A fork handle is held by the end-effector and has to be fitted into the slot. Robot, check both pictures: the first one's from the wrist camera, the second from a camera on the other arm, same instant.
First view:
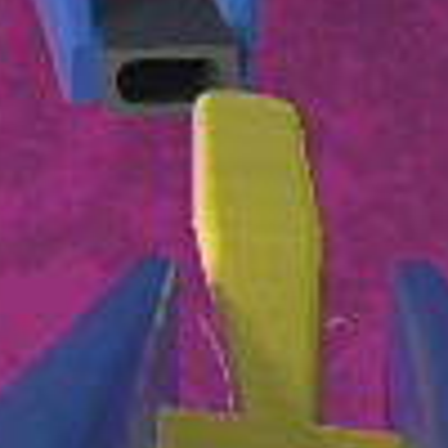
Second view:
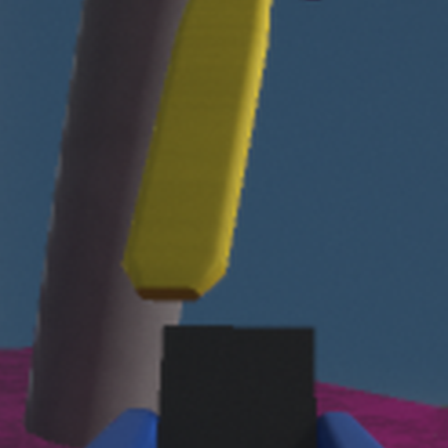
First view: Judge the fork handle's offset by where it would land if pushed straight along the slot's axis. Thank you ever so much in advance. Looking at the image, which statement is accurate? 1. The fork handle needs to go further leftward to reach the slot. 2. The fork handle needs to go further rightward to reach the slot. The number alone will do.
1
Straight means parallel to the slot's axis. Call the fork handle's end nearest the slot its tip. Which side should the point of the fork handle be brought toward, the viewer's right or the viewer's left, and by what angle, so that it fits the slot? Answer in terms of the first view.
The viewer's left, 5.9°
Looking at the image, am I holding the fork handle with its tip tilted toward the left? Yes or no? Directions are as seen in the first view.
No
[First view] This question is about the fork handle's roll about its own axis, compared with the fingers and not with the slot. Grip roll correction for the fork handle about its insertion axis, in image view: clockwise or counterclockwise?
counterclockwise
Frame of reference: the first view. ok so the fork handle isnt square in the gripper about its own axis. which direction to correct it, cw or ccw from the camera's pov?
ccw
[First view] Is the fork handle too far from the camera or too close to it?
Too far from the camera, by 3.6 mm.
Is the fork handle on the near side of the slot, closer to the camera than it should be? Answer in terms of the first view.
No
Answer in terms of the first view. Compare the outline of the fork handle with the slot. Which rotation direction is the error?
Clockwise
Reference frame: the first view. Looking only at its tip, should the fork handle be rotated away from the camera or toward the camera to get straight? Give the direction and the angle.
Toward the camera, 4.0°
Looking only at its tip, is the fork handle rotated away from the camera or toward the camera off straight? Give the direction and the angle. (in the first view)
Away from the camera, 4.0°
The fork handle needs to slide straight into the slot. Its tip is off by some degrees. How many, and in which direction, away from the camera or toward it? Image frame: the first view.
4.0 degrees, away from the camera.
